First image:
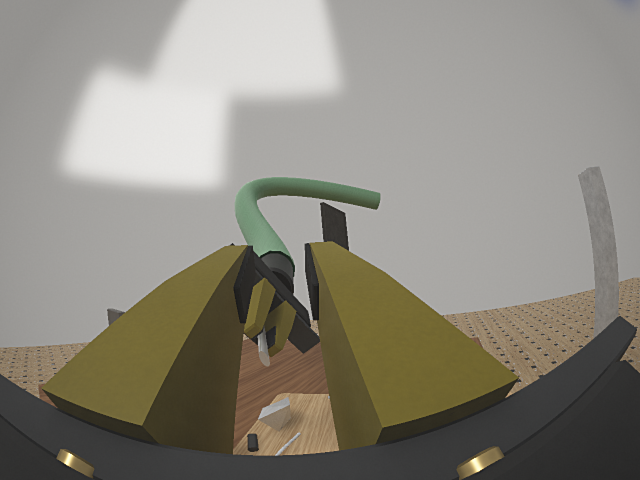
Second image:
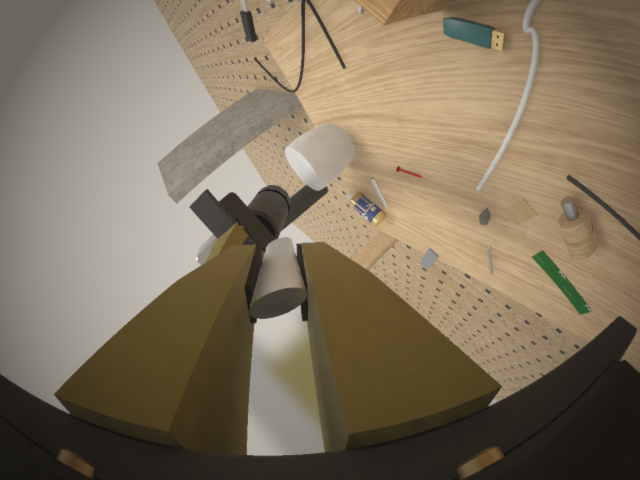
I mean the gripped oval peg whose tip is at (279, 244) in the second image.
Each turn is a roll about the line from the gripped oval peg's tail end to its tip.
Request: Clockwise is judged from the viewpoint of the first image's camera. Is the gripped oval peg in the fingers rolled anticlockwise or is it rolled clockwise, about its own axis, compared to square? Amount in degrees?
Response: clockwise, 19°
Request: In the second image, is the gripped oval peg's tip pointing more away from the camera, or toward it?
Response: away
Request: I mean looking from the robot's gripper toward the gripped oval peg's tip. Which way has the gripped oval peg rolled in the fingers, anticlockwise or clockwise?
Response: anticlockwise
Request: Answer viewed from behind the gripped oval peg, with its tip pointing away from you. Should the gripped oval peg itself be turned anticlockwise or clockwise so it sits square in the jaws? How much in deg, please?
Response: clockwise, 19°
